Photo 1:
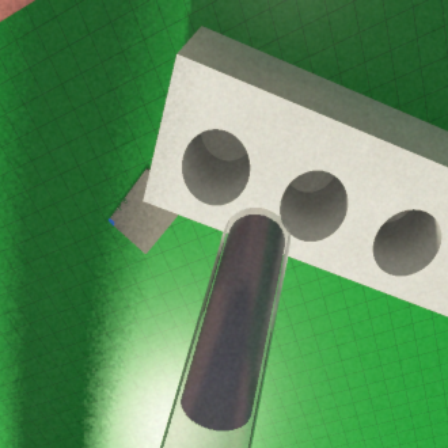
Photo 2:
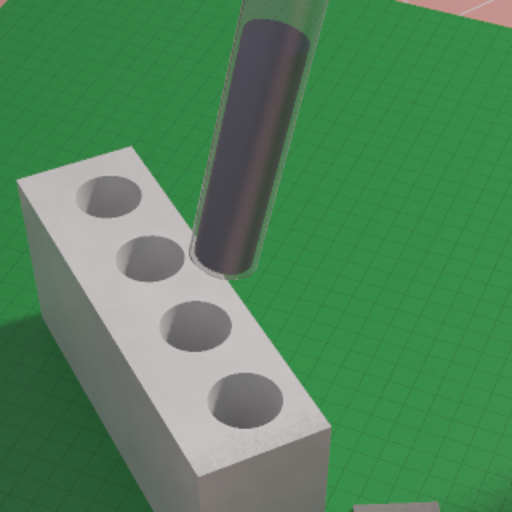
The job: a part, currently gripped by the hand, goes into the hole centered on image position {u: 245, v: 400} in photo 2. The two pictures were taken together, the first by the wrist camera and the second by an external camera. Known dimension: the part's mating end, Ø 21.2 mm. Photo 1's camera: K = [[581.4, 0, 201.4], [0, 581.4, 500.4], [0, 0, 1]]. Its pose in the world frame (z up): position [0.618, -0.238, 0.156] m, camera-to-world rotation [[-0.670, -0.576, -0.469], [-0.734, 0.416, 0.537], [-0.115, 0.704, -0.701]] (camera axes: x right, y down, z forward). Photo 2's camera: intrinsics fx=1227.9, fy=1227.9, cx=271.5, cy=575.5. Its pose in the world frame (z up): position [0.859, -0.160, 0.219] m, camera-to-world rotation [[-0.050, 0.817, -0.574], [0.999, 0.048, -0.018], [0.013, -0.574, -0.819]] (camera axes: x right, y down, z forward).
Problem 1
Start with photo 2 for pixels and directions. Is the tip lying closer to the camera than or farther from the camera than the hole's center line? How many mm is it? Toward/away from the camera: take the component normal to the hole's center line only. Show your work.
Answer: Photo 2: tip at (222, 260), hole at (245, 400)
Photo 1: tip at (257, 238), hole at (215, 169)
Let g be the gap along the axis, d the offset away from photo 2's camera, and s the offset to the right in photo 2
s ≈ -6.4 mm
In photo 2 it looks 41.9 mm out along the axis: 0.68 g + 0.73 d + 0.01 s = 41.9
In photo 1 it looks 18.7 mm across the axis (right is positive): 0.91 d - 0.41 s = 18.7
Solving: g = 42.7 mm, d = 17.7 mm
Answer: 17.7 mm farther
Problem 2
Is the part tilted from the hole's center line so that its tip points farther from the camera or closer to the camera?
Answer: Closer
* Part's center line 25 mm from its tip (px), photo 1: (244, 290)
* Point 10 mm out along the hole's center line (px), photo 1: (212, 177)
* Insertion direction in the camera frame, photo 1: [0.11, -0.70, 0.70]
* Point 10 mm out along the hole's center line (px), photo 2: (245, 378)
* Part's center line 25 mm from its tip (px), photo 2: (239, 188)
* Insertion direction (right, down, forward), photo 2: [-0.01, 0.57, 0.82]
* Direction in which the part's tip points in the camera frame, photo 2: [-0.23, 0.64, 0.74]
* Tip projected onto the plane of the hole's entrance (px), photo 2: (224, 361)
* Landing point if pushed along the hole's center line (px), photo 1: (262, 192)
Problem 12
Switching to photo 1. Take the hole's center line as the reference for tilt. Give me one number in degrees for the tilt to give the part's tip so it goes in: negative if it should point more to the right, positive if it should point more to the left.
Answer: +2°
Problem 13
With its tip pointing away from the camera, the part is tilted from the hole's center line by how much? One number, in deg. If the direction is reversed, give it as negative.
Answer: -14
